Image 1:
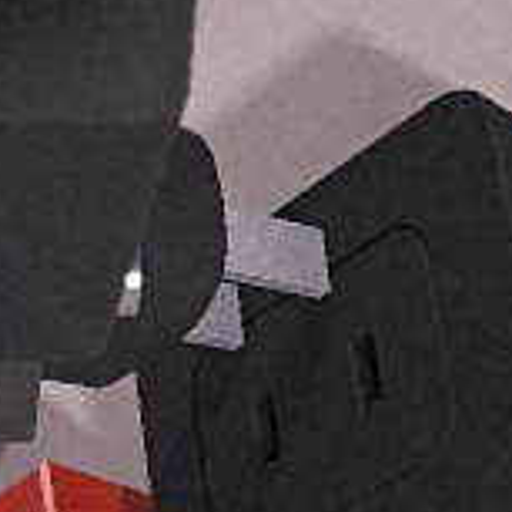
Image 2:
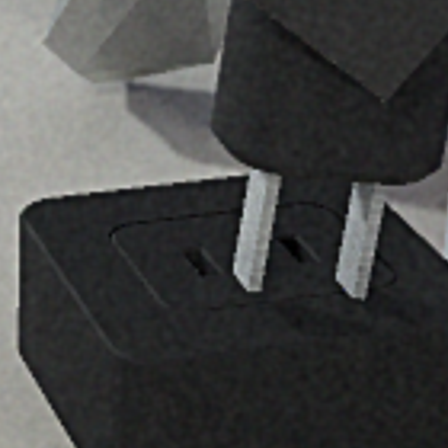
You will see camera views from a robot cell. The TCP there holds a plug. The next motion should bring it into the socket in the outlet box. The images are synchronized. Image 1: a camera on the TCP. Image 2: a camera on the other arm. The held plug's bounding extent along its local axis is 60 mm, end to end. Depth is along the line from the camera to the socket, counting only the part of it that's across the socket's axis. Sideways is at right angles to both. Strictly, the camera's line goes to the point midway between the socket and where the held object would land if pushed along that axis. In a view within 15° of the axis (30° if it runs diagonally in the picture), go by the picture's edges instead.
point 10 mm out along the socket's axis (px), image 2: [255, 180]
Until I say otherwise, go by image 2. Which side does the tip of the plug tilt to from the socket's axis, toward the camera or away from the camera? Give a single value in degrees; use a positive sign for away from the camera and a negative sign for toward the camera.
-8
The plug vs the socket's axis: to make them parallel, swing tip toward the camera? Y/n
no
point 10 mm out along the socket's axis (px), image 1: [242, 369]
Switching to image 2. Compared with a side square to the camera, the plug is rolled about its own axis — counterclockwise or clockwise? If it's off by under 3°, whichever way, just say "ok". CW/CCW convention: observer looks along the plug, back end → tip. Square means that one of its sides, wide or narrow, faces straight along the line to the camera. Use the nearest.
counterclockwise
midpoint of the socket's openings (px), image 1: [313, 398]
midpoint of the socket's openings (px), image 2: [250, 254]
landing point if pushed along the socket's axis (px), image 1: [288, 296]
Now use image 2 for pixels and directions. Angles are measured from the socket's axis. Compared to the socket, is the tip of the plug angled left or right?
Left.
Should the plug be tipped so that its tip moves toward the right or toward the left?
Its tip should move toward the right.
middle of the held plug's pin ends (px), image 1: [279, 292]
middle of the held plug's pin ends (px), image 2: [297, 287]
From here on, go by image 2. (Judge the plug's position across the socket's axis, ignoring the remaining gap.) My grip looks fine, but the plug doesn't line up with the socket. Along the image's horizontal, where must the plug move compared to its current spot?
To the left of it.
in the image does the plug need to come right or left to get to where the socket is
left
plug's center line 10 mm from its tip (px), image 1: [199, 275]
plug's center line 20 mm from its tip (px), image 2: [328, 125]
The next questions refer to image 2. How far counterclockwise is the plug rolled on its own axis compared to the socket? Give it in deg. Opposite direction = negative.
-7
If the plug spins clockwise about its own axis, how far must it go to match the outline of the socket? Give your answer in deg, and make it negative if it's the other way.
-7
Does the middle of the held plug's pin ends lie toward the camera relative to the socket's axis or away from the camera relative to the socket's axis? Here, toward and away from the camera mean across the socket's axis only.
toward
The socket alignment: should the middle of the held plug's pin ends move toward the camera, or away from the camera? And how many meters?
away, 0.0104 m
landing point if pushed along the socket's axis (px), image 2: [297, 297]
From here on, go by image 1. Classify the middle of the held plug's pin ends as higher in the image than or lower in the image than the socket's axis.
higher
